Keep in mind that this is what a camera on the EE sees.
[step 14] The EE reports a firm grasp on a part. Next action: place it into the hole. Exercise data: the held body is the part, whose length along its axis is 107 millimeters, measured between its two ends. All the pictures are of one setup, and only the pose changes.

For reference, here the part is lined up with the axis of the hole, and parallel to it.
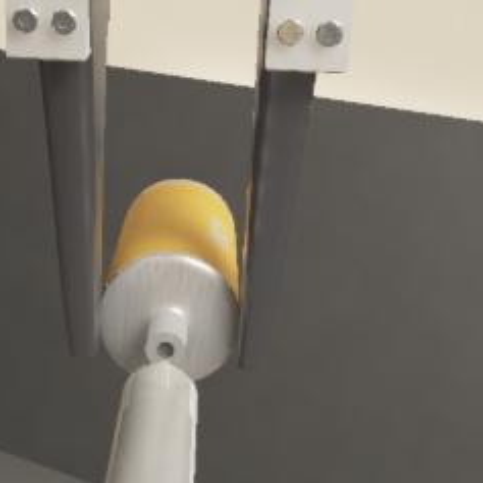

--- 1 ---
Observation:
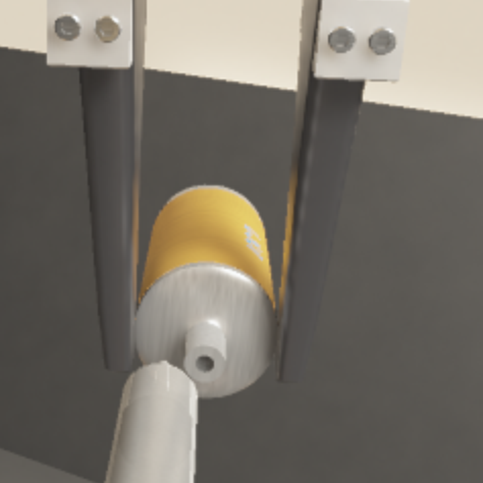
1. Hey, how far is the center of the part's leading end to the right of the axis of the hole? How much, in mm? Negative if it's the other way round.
-9.8
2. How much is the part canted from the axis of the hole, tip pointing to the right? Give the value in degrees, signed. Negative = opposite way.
0
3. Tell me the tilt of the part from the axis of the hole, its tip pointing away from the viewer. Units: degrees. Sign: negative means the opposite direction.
0
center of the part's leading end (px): (163, 365)
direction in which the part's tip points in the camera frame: [0.06, -0.31, 0.95]

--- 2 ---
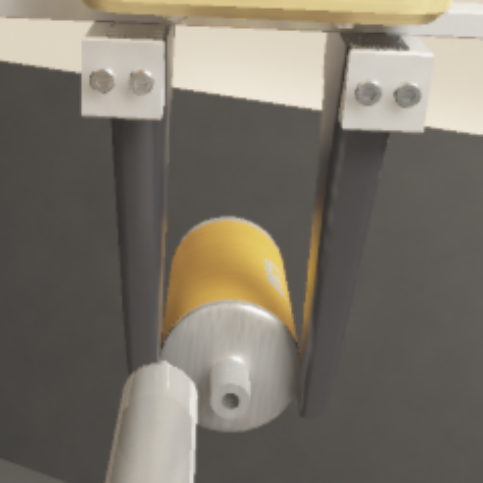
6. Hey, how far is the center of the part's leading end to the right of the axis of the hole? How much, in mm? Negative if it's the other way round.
-16.5
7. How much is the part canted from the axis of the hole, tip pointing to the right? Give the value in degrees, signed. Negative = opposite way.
0
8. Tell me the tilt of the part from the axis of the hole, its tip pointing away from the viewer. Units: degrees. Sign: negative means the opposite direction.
0
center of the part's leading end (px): (163, 365)
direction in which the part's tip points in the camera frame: [0.06, -0.31, 0.95]

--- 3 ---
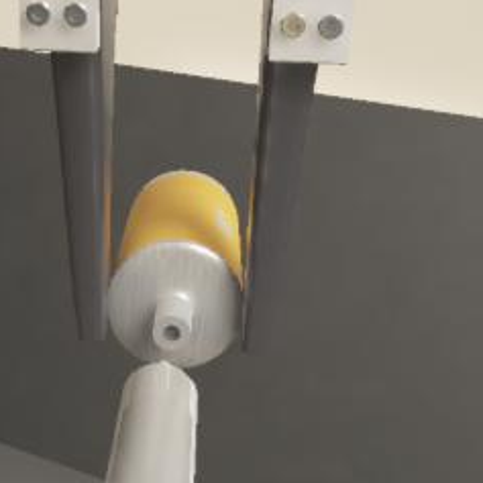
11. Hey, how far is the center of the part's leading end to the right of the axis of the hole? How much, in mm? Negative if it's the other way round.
-1.1
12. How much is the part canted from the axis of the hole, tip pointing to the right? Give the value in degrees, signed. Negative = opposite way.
0
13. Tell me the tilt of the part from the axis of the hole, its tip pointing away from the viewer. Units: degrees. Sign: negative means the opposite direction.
0
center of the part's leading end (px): (163, 365)
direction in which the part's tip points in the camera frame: [0.06, -0.31, 0.95]

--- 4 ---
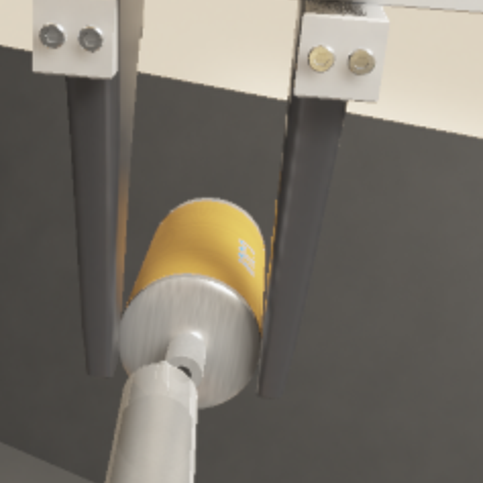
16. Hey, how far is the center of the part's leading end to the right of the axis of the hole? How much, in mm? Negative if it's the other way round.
-4.8
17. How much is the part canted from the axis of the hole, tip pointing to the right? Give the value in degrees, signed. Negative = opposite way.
-4
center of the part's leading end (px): (163, 365)
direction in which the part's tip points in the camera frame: [0.06, -0.31, 0.95]

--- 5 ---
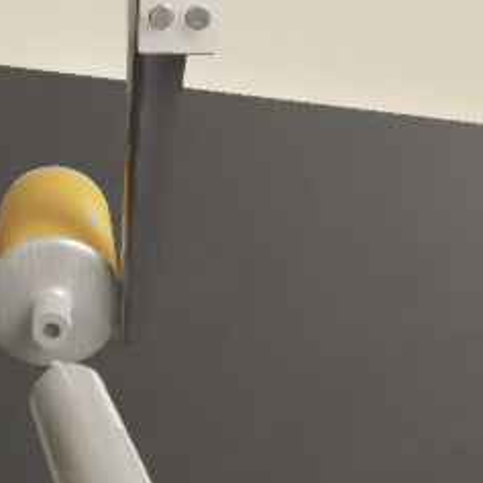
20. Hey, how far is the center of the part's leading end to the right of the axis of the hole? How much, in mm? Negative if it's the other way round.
+1.0
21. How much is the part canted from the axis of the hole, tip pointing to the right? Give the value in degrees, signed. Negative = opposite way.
-11
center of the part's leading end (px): (54, 366)
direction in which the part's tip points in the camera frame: [-0.27, -0.31, 0.91]

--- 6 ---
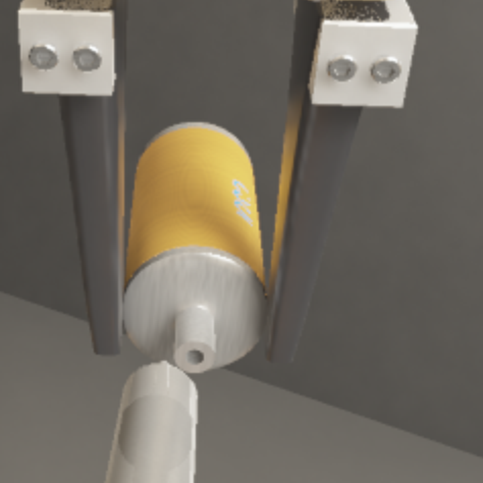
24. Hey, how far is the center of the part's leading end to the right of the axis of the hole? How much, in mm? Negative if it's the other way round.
-7.4
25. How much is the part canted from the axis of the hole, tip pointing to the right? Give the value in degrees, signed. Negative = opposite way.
+2
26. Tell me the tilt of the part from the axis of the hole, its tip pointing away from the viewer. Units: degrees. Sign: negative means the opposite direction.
+13
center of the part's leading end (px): (163, 365)
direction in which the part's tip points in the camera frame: [0.06, -0.31, 0.95]

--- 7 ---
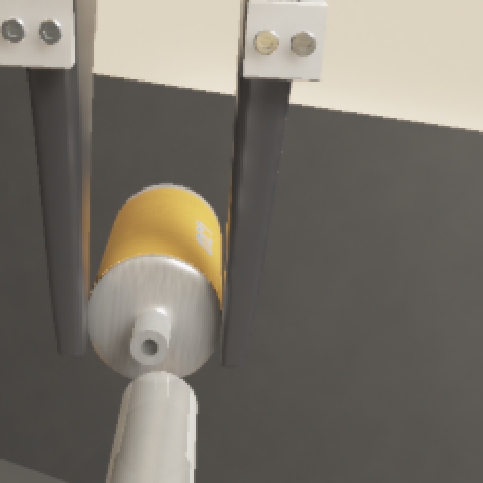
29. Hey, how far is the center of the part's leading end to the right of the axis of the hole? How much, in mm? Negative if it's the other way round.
+4.2
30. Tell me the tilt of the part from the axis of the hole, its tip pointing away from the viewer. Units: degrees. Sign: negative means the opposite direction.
+2
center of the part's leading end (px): (162, 376)
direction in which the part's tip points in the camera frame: [0.06, -0.27, 0.96]
